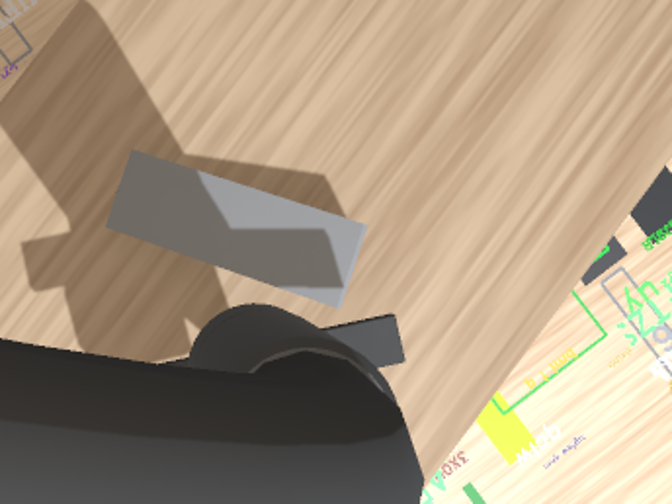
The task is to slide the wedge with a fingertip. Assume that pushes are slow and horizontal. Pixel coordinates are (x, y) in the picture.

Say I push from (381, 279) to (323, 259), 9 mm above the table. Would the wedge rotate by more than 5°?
No.
